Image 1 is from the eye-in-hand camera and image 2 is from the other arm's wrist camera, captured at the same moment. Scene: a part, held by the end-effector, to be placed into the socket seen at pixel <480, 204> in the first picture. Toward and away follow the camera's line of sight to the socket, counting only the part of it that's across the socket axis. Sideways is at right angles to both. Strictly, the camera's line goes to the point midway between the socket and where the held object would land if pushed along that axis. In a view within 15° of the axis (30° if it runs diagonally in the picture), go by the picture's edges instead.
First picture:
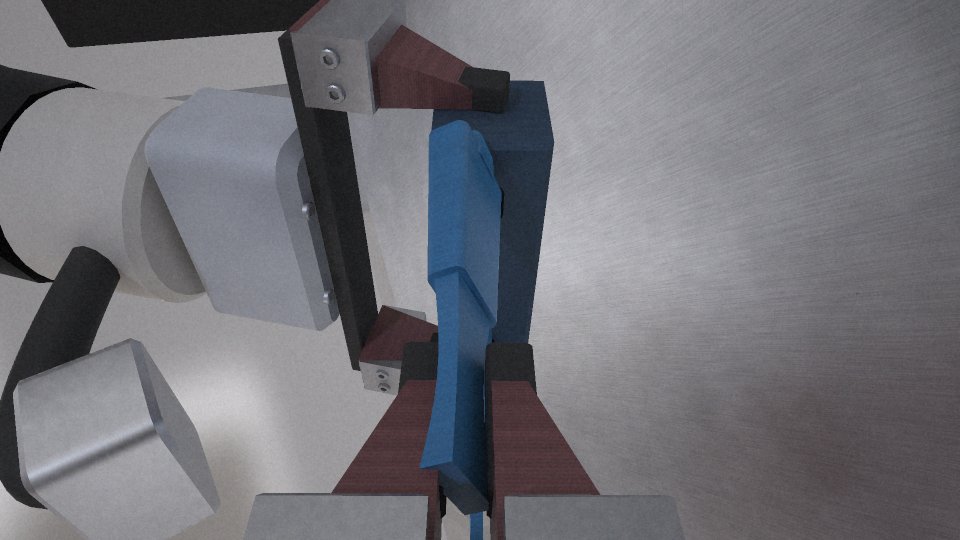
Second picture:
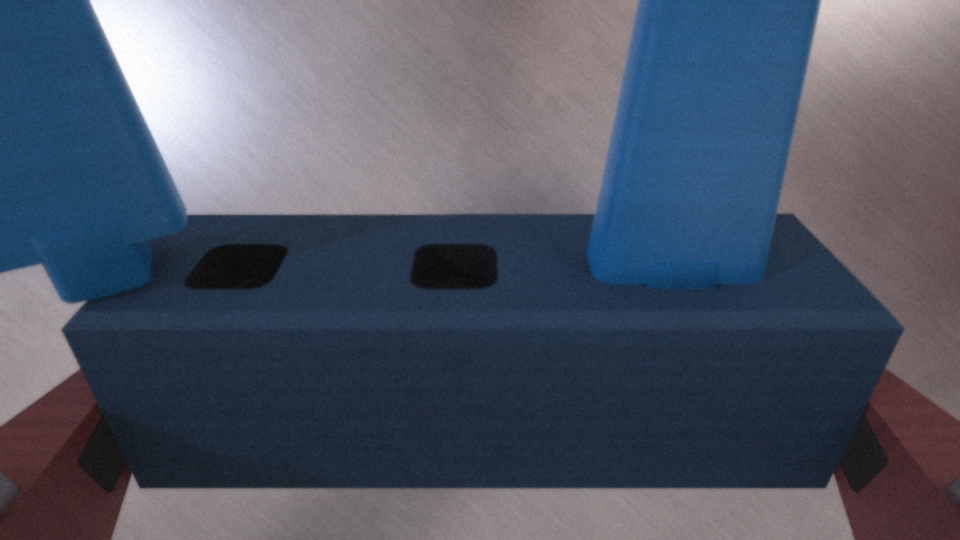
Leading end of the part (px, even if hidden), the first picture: (466, 152)
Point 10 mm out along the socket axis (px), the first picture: (480, 232)
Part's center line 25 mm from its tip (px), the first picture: (465, 222)
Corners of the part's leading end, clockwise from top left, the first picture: (438, 143), (477, 127), (494, 162), (456, 176)
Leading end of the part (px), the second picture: (110, 277)
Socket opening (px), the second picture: (238, 265)
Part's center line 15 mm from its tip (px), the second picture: (55, 162)
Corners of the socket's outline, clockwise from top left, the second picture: (212, 244), (292, 244), (267, 289), (176, 289)
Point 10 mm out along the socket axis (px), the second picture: (219, 194)
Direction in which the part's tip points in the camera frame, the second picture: [0.05, 0.84, 0.54]
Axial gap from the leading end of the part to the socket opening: 0.4 mm
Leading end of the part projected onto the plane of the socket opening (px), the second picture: (111, 279)
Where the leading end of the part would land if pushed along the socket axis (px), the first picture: (466, 151)

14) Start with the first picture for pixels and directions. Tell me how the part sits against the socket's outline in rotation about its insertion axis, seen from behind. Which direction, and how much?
Counterclockwise, 25 degrees

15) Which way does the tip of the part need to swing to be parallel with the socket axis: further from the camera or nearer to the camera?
Nearer

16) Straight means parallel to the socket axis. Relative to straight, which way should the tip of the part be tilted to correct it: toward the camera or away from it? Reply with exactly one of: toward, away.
toward

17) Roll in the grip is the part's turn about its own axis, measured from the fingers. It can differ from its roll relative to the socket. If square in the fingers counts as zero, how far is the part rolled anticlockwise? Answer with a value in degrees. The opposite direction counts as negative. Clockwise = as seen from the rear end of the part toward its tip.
25

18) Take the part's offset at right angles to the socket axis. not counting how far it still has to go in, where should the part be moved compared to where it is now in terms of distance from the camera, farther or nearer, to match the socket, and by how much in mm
farther, 14.5 mm

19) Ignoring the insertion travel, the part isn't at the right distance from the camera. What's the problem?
It's too close to the camera.

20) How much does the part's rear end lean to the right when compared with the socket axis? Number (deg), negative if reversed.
0
